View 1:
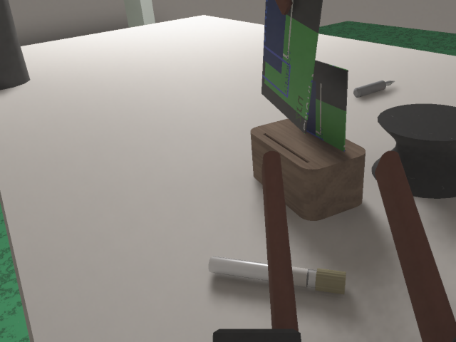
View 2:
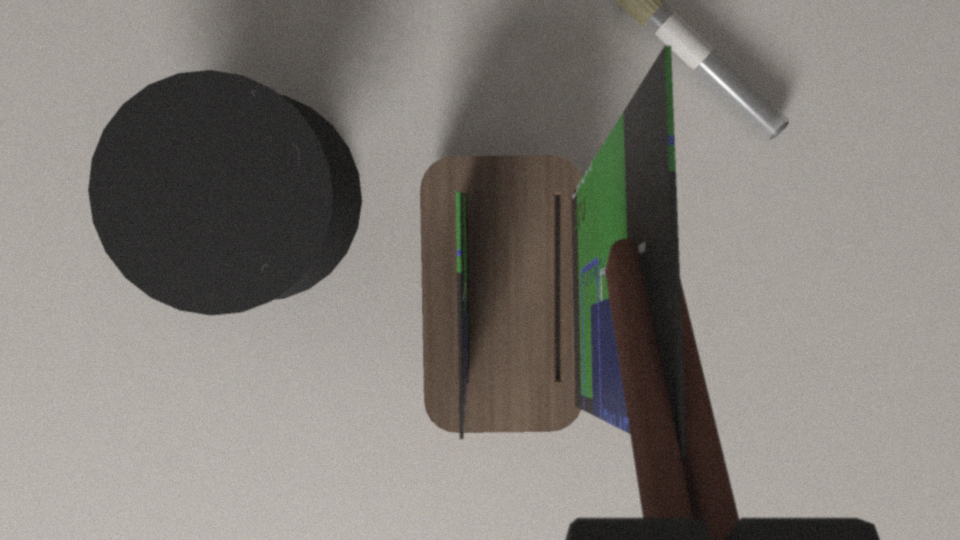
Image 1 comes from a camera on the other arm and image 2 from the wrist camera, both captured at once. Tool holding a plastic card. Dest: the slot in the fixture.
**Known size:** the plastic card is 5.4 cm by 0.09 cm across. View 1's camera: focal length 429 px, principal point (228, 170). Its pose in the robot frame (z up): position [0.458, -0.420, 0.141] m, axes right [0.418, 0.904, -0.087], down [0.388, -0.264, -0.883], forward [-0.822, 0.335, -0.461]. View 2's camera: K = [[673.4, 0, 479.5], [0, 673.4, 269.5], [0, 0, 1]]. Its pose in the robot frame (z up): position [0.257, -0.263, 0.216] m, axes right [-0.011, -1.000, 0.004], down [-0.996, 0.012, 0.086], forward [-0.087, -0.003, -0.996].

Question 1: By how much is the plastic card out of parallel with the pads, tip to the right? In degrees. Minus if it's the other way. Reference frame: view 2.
-1
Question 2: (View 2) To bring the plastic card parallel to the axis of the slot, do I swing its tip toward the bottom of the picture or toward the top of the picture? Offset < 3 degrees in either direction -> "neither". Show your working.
Tip at (574, 298)
50 mm back along its center line: (616, 276)
If it were straight, that would be at (614, 334)
The difference has a component of 57.2 px toward the top of the picture
At about 5.47 px/mm, that's 57.2 / 5.47 = 10.5 mm
Its back end leans asin(10.5 / 50) = 12° that way, so its tip points toward the bottom of the picture
Final answer: Up
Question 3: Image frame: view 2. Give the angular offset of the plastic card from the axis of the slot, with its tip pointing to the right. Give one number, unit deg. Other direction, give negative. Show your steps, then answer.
Tip at (574, 298)
50 mm back along its center line: (616, 276)
If it were straight, that would be at (614, 334)
The difference has a component of 2.2 px to the right
At about 5.51 px/mm, that's 2.2 / 5.51 = 0.4 mm
Its back end leans asin(0.4 / 50) = 0° that way
Final answer: 0
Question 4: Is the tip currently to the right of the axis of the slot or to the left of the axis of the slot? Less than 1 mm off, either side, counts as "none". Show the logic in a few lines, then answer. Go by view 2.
Tip at (574, 298), slot at (558, 288)
Gap along the axis ≈ 24.5 mm
Pushed straight in, it lands at (562, 287)
Its miss has a component of 4.6 px to the right
Scale that way ≈ 3.43 px/mm
Offset = 4.6 / 3.43 = 1.3 mm
Final answer: Right
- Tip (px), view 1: (282, 112)
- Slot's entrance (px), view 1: (284, 146)
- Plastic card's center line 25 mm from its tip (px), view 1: (285, 76)
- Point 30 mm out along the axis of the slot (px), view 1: (283, 103)
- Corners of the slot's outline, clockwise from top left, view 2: (555, 197), (560, 197), (560, 377), (556, 377)
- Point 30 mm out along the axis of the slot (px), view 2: (572, 302)
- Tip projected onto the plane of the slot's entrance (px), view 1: (283, 147)
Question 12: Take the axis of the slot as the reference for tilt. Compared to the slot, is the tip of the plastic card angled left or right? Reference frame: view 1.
Left.
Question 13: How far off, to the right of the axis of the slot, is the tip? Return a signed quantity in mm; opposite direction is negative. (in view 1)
-1.1
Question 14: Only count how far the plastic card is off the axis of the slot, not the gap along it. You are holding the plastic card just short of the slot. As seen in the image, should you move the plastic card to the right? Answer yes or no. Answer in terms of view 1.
Yes
